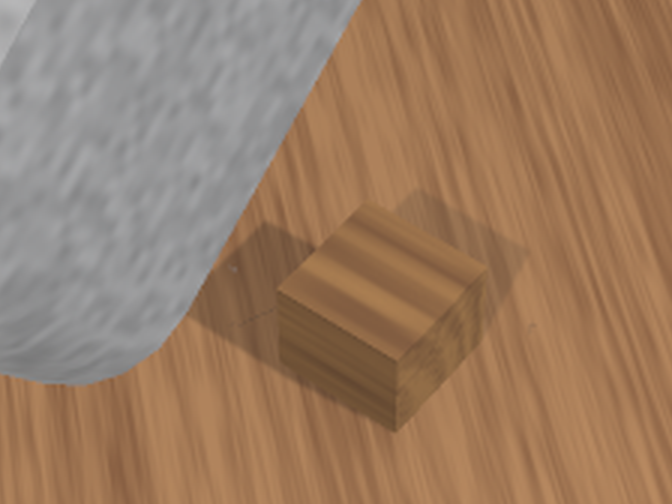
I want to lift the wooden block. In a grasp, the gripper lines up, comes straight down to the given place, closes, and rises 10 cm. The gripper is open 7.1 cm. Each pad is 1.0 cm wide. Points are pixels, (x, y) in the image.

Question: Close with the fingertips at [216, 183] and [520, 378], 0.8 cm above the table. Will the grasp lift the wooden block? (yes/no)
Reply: yes
